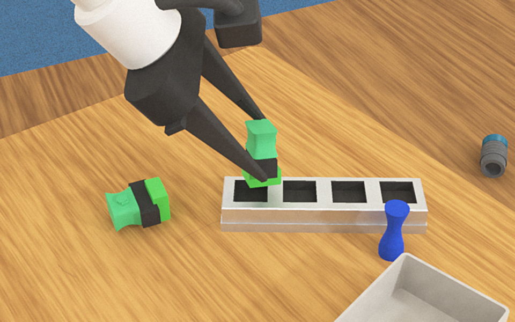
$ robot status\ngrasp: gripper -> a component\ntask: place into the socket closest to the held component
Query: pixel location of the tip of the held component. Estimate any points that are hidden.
(261, 179)

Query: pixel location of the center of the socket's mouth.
(250, 190)

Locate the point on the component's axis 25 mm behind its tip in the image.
(261, 154)

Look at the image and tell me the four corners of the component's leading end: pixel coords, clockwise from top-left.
(242, 175), (271, 172), (280, 184), (250, 187)

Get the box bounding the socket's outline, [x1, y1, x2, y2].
[233, 180, 267, 201]

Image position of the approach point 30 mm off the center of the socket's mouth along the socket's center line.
(250, 165)

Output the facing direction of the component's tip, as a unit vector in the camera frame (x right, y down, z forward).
[0.01, 0.92, 0.39]

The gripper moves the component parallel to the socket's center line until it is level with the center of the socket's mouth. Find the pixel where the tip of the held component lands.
(261, 191)

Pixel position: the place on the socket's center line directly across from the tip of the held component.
(250, 179)

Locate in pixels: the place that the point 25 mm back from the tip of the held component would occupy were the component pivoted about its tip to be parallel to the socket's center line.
(261, 158)

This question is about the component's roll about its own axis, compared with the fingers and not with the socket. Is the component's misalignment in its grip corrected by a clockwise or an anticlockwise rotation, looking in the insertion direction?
Clockwise

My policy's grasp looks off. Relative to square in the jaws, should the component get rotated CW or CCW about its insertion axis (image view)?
CW

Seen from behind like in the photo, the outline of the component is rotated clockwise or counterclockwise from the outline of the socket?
counterclockwise

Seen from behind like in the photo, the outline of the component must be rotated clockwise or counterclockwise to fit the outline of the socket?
clockwise

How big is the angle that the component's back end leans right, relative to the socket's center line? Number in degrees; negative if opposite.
0

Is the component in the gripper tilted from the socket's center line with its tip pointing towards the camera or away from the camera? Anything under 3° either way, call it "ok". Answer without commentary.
towards

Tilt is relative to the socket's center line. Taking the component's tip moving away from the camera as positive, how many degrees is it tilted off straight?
-15°

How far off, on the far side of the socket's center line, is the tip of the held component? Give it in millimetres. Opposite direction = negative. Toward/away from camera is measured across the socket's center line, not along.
-1

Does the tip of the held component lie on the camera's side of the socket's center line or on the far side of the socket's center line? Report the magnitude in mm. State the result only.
1 mm to the camera's side
